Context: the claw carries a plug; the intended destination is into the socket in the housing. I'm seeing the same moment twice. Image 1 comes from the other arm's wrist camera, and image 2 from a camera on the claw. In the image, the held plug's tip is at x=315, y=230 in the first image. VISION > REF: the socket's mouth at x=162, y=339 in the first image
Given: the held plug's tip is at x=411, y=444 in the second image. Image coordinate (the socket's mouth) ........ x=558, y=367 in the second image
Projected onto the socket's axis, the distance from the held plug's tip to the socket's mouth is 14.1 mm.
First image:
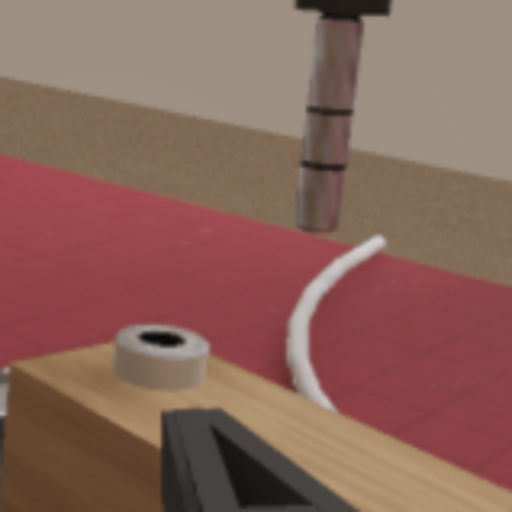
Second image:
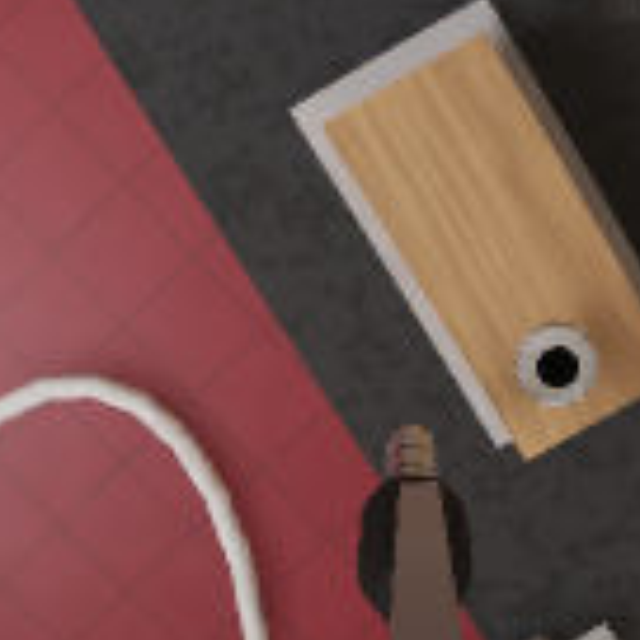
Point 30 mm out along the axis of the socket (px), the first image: x=185, y=118
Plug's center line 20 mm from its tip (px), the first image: x=332, y=87
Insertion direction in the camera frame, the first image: [-0.09, 0.95, 0.29]
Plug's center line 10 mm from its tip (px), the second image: x=412, y=467
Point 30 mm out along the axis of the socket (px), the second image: x=584, y=418
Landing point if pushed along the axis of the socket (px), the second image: x=411, y=418
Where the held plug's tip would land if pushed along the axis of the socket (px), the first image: x=301, y=325

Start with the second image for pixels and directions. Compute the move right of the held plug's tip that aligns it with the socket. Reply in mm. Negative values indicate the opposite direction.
+22.4

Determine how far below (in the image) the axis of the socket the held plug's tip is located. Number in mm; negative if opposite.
+7.9

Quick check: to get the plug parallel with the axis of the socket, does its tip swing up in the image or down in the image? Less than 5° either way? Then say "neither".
neither
